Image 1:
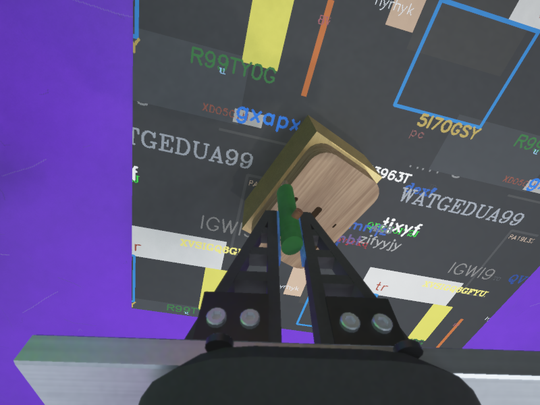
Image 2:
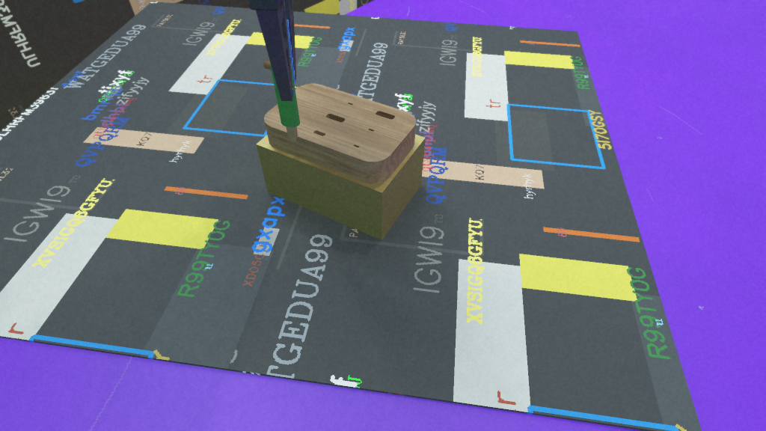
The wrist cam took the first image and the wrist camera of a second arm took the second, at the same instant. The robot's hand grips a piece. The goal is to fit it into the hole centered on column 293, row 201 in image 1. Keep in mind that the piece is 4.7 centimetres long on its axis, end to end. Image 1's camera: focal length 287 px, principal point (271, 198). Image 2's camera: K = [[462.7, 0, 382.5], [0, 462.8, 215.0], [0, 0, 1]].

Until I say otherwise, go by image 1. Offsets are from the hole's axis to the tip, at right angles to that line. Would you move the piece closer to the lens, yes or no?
No
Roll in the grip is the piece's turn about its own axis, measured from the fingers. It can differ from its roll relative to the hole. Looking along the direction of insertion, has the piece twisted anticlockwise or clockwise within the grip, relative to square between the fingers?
clockwise
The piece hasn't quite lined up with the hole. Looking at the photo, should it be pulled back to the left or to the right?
It should be pulled back to the right.
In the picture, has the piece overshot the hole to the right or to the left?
It has overshot to the left.
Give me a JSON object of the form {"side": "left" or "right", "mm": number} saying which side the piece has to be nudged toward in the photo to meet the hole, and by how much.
{"side": "right", "mm": 3.3}
